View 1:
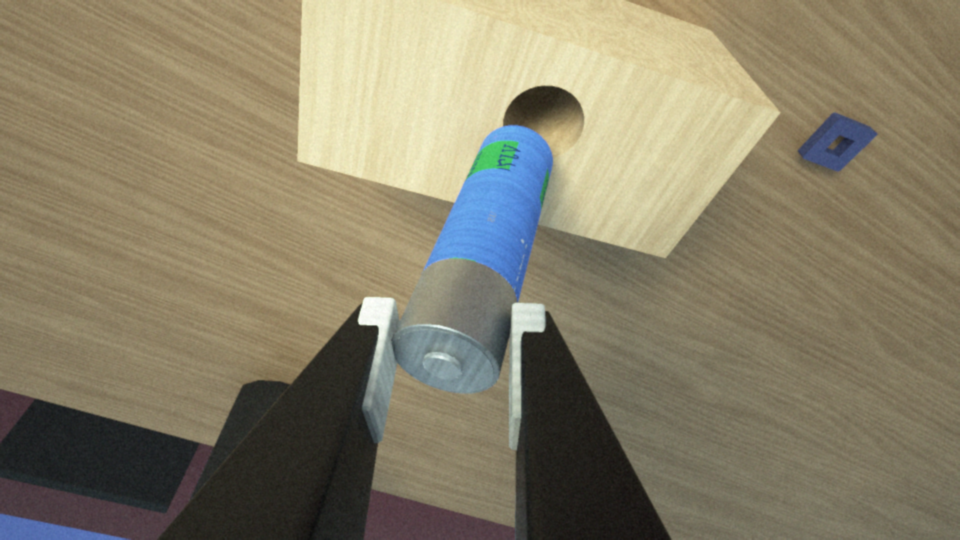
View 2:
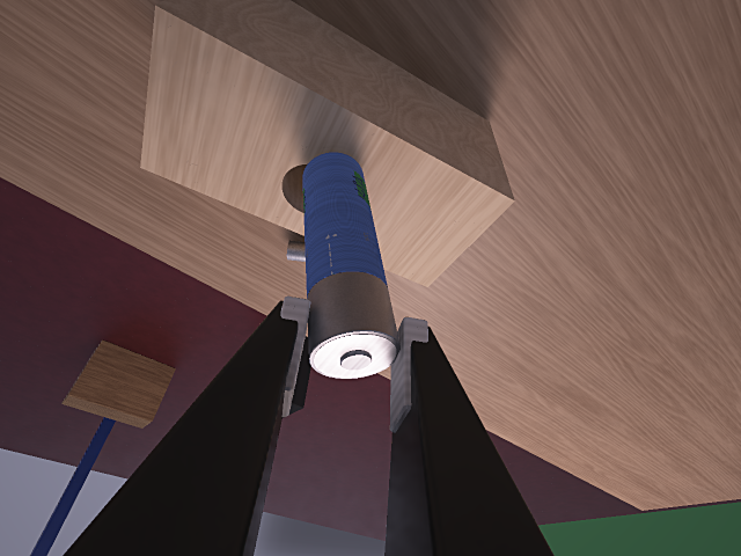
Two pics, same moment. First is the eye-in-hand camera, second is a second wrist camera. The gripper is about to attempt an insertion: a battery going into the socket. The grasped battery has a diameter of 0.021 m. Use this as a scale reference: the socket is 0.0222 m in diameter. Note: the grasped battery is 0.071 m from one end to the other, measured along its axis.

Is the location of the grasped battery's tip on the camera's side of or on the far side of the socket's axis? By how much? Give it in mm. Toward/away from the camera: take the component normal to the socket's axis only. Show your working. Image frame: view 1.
View 1: tip at x=516, y=158, socket at x=543, y=124
View 2: tip at x=333, y=179, socket at x=312, y=191
Let g be the gap along the axis, d the offset away from view 1's camera, and s the offset to the right in view 1
s ≈ -8.0 mm
In view 1 it looks 8.2 mm out along the axis: 0.47 g + 0.88 d + 0.05 s = 8.2
In view 2 it looks -6.1 mm out along the axis: 0.6 g - 0.78 d + 0.19 s = -6.1
Solving: g = 3.0 mm, d = 8.2 mm
Answer: 8.2 mm to the far side
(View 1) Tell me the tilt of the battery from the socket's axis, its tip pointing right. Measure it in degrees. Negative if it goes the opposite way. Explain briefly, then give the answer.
Tip at x=516, y=158
50 mm back along its center line: x=471, y=285
If it were straight, that would be at x=517, y=287
The difference has a component of 46.0 px left
At about 4.74 px/mm, that's 46.0 / 4.74 = 9.7 mm
Its rear end leans asin(9.7 / 50) = 11° that way, so its tip points right
Answer: 11
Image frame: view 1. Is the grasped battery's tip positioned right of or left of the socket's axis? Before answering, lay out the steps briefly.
Tip at x=516, y=158, socket at x=543, y=124
Gap along the axis ≈ 3.0 mm
Pushed straight in, it lands at x=516, y=153
Its miss has a component of 28.6 px left
Scale that way ≈ 3.59 px/mm
Offset = 28.6 / 3.59 = 8.0 mm
Answer: left
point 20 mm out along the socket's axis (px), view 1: x=546, y=164
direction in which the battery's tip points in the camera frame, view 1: [0.25, -0.68, 0.69]
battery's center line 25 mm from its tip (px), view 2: x=339, y=226
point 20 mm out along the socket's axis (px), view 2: x=302, y=226
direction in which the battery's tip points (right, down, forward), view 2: [-0.14, -0.75, 0.65]
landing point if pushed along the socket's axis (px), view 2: x=334, y=174
